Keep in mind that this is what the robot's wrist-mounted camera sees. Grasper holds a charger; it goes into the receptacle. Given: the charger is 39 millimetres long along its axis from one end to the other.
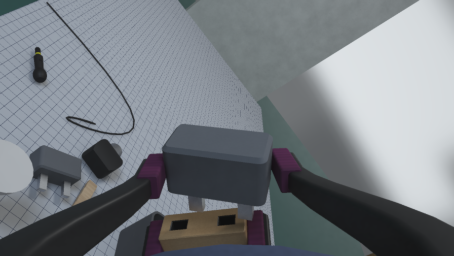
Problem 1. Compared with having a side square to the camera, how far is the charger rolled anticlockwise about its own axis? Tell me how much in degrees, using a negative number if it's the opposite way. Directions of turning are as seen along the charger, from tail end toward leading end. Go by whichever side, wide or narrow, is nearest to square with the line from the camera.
-16

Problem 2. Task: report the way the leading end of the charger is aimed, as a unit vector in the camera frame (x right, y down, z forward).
[0.02, 0.86, 0.51]

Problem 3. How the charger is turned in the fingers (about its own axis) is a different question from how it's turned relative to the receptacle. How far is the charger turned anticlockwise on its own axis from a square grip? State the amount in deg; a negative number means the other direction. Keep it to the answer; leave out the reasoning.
-16

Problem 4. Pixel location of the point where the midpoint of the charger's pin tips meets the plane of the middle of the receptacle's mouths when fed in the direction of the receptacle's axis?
x=223, y=219

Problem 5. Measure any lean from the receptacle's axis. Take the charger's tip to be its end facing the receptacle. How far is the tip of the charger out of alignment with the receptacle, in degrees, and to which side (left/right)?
10 degrees, left

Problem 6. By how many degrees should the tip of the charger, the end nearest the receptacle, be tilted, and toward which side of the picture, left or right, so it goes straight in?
10° to the right

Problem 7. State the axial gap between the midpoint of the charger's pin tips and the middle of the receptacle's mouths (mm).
4.0

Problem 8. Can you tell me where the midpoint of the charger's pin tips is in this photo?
x=221, y=213

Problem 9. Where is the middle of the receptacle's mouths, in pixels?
x=202, y=222

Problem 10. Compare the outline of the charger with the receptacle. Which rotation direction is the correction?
Counterclockwise

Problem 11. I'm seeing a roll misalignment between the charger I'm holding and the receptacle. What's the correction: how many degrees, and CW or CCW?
11° CCW

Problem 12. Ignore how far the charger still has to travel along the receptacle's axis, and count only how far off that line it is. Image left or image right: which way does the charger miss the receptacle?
Image right

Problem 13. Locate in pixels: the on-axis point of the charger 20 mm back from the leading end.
x=219, y=177
